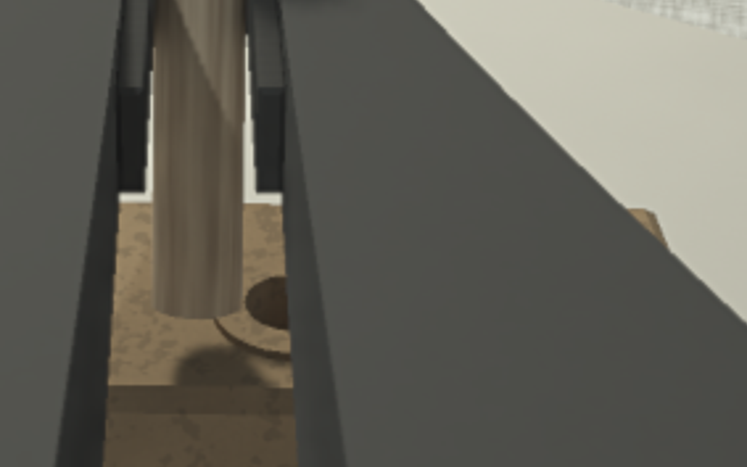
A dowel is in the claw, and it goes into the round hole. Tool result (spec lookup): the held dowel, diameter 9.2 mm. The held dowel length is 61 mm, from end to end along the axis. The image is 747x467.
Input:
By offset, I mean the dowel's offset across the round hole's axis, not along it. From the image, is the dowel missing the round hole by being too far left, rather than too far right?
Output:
Yes

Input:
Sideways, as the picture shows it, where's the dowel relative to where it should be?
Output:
Too far left

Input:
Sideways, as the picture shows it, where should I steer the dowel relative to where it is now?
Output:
Further right

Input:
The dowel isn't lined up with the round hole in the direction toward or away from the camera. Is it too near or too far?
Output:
Too near

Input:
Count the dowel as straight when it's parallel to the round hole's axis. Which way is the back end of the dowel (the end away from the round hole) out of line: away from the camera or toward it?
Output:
Away from the camera

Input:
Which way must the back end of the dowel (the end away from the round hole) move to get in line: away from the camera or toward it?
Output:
Toward it

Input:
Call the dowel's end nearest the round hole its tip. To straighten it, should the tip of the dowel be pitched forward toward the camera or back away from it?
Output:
The tip should be pitched back away from the camera.
